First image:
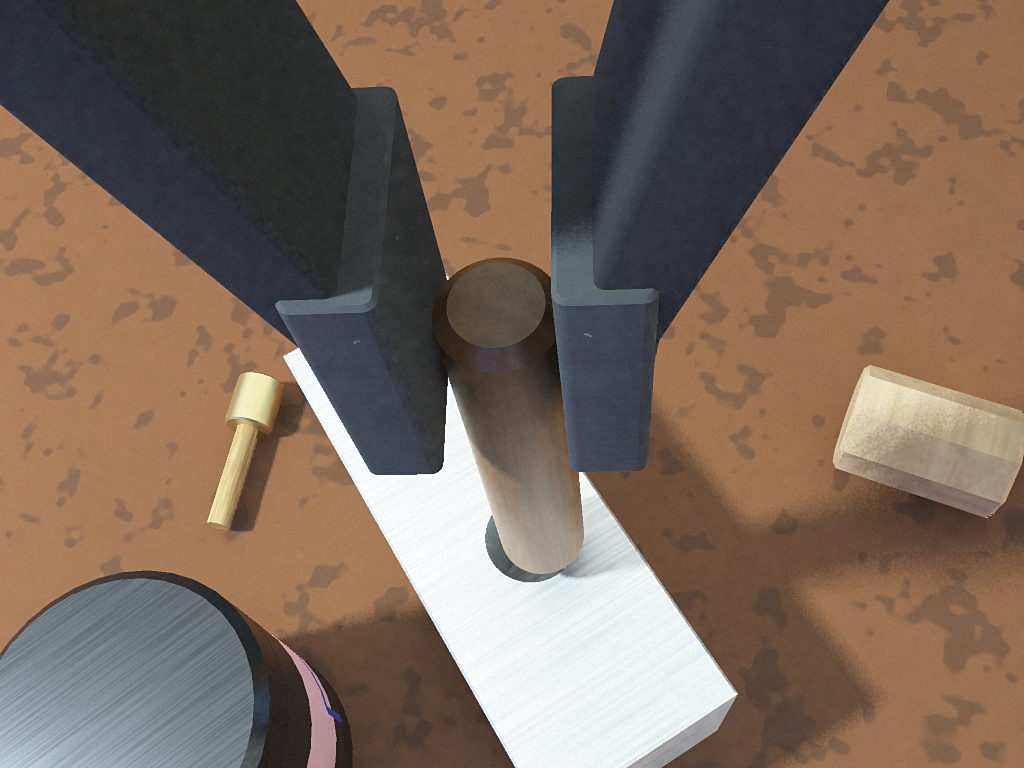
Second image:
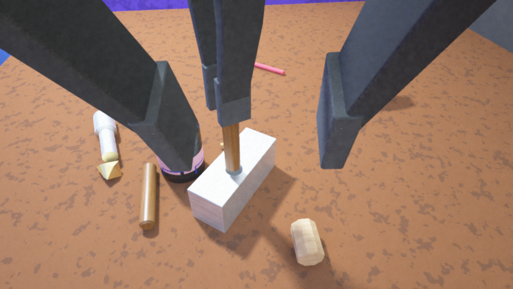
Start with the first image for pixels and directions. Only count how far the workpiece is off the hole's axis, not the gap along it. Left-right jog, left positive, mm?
2.1 mm

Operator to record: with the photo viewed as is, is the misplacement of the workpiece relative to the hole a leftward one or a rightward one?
Rightward

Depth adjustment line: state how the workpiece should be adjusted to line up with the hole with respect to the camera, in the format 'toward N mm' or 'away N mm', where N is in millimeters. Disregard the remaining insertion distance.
away 2.6 mm

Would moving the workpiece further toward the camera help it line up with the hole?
No

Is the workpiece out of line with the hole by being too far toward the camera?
Yes
